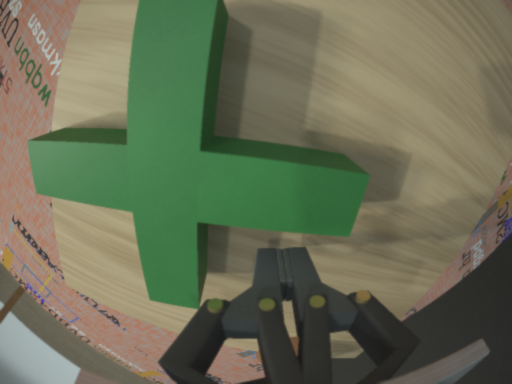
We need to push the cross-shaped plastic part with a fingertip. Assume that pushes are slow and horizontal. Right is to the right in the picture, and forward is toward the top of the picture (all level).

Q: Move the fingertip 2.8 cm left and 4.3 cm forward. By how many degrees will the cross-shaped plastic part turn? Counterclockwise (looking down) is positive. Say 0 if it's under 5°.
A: 16

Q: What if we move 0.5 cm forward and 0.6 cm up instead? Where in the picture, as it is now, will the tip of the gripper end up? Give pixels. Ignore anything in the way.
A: [283, 258]

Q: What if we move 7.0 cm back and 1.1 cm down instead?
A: [272, 327]

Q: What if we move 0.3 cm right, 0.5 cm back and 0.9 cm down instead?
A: [284, 254]

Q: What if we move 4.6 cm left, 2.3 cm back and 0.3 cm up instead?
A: [182, 297]

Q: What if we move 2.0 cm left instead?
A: [231, 259]

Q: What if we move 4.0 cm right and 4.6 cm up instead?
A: [415, 337]

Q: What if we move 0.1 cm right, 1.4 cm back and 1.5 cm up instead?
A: [285, 307]
